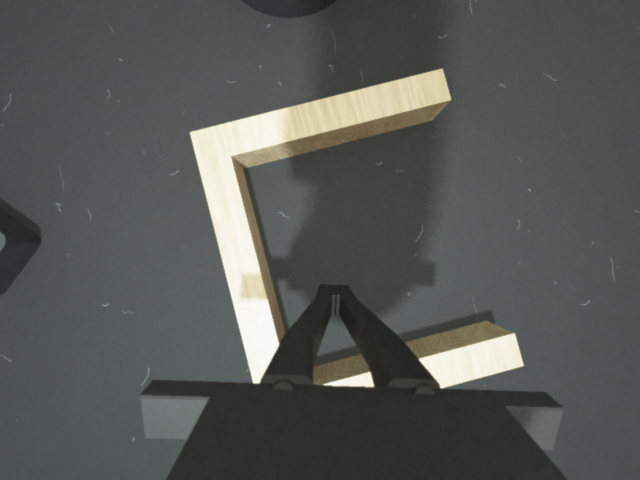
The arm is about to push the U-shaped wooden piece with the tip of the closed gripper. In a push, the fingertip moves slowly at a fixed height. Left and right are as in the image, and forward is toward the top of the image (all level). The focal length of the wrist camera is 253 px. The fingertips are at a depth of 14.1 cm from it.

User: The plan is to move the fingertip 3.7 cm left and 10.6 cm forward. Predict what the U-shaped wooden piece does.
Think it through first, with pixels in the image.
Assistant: The push goes from (333, 293) to (269, 105).
In the image, it goes mostly up.
The center of mass is at (320, 256).
The push's line passes through the center of mass.
Pushing up, through the center of mass, slides it with almost no turn.
Answer: It slides along with almost no turn.
